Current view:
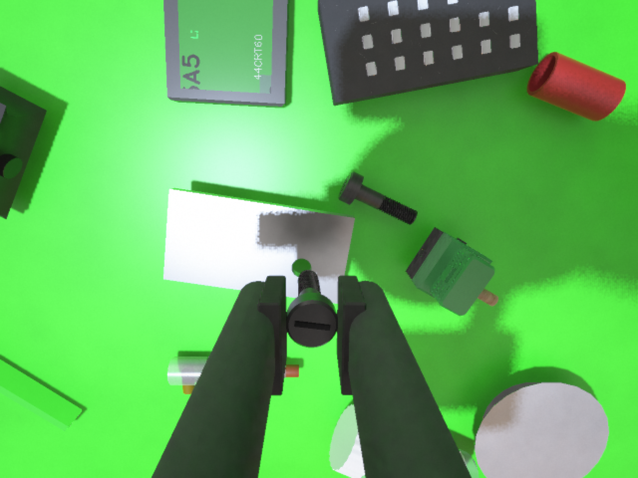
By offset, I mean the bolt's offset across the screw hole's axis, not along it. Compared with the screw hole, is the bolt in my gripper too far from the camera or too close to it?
It's too close to the camera.
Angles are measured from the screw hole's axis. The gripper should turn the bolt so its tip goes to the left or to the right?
So the tip goes to the right.
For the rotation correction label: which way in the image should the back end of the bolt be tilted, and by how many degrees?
Left, 2°
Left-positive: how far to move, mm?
3 mm
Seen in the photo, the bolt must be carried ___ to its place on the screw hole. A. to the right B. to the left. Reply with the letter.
B
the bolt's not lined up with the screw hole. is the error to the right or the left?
to the right
